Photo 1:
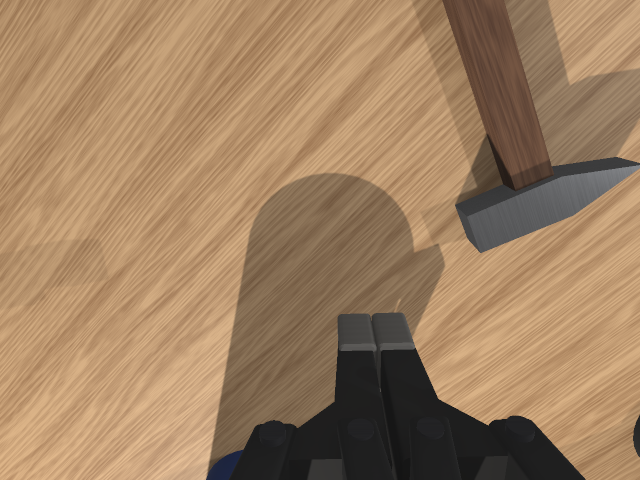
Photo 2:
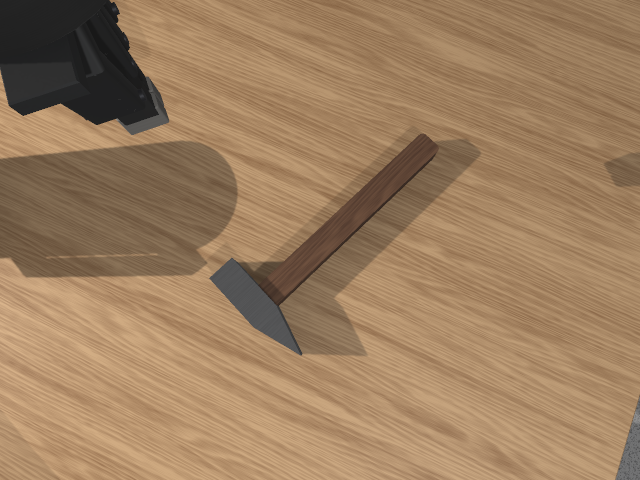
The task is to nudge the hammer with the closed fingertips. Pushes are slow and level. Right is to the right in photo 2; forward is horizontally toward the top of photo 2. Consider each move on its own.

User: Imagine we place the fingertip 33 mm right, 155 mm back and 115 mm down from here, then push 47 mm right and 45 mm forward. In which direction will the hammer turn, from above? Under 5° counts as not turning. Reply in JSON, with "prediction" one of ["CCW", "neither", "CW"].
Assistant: {"prediction": "CCW"}

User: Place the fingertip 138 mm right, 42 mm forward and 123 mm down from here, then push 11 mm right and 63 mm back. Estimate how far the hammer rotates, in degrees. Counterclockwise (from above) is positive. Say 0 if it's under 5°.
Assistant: -21

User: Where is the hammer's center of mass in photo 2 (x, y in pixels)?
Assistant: (266, 292)

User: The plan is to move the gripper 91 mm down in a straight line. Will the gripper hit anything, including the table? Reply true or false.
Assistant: false

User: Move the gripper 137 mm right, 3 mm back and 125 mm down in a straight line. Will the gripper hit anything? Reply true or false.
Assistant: true

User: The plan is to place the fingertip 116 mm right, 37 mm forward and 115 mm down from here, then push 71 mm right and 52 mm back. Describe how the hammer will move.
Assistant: It slides, and turns clockwise by about 25° (seen from above).
